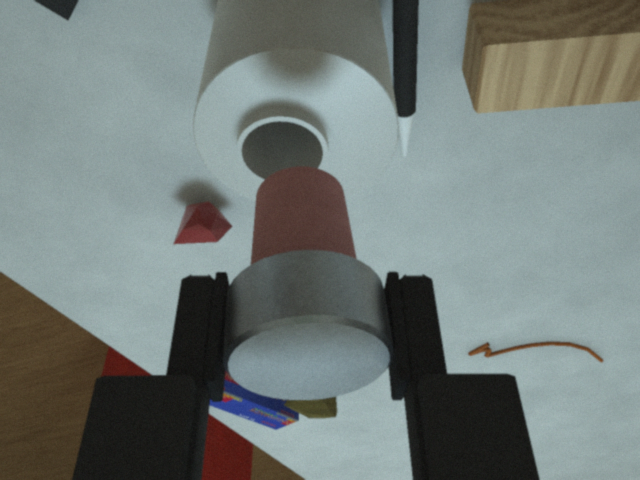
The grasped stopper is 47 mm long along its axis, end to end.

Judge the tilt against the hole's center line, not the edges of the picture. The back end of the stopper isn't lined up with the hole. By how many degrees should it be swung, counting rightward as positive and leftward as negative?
-3°
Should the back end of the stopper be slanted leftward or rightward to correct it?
It should be slanted leftward.
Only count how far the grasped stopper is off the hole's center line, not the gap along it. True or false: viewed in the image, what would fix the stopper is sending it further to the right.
False
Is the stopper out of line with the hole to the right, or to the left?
right
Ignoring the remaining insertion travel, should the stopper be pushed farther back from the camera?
Yes.
